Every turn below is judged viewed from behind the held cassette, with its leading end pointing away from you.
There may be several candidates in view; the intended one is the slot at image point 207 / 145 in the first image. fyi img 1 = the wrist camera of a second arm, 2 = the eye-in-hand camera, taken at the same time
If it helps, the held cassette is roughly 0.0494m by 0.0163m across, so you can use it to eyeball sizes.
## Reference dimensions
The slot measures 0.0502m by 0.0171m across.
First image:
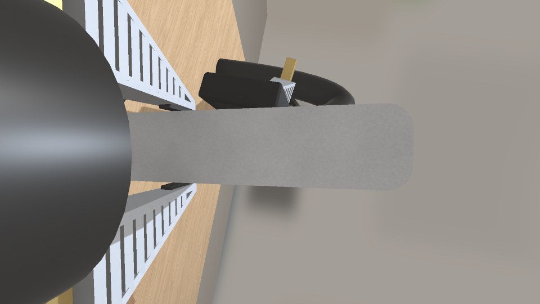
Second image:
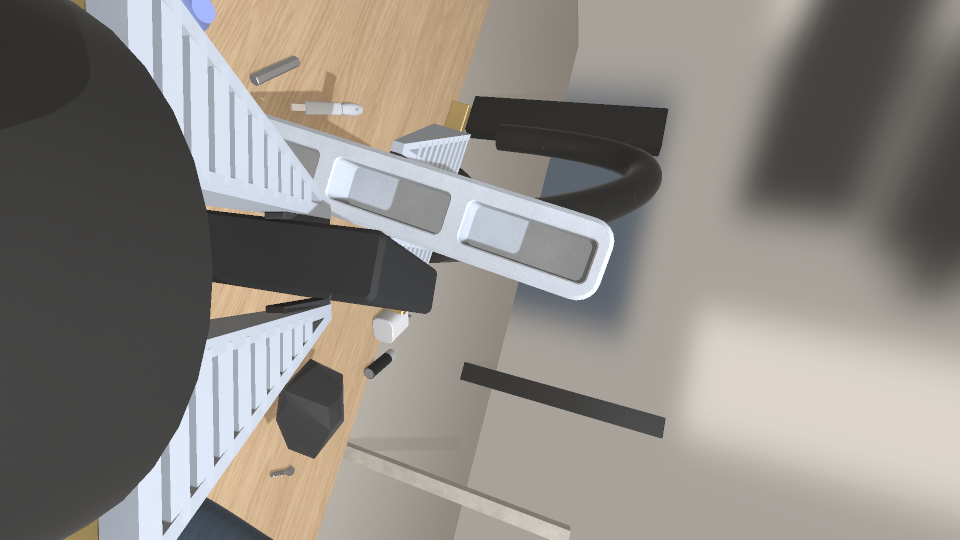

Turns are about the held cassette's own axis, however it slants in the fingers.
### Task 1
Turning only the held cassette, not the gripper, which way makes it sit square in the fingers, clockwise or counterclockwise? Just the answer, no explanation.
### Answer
counterclockwise
